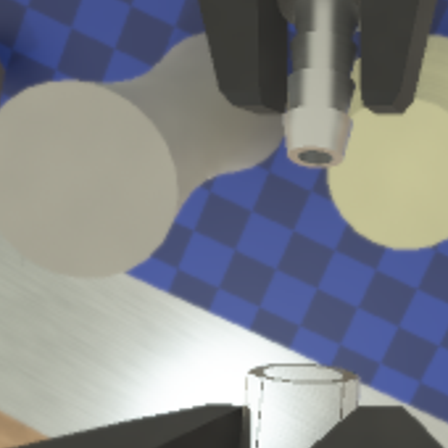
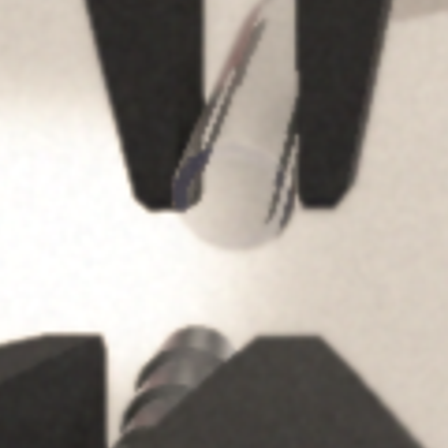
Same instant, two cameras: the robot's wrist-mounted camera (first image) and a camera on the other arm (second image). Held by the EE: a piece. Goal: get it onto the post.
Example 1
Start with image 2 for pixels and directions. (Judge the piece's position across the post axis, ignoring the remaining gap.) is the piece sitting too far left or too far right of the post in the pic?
too far left

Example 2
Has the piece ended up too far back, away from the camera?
No

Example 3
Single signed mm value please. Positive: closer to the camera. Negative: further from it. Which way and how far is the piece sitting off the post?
1.3

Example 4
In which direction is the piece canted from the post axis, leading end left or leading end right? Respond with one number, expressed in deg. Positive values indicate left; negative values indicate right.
0

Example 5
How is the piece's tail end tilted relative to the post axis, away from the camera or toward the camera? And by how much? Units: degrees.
0 degrees
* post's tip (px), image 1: (315,157)
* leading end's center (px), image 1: (303,373)
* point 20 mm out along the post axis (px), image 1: (303,312)
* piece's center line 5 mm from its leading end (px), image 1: (300,418)
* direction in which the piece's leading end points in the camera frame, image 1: [0.01, -0.93, 0.36]
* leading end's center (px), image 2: (233,198)
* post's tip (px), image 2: (198,360)
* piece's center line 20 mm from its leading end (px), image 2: (258,121)
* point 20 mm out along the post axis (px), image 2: (232,248)
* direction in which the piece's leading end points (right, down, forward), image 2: [-0.01, 0.32, -0.95]
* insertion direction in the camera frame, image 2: [-0.01, 0.32, -0.95]
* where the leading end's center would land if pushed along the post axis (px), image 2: (185,342)
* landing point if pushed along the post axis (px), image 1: (320,152)
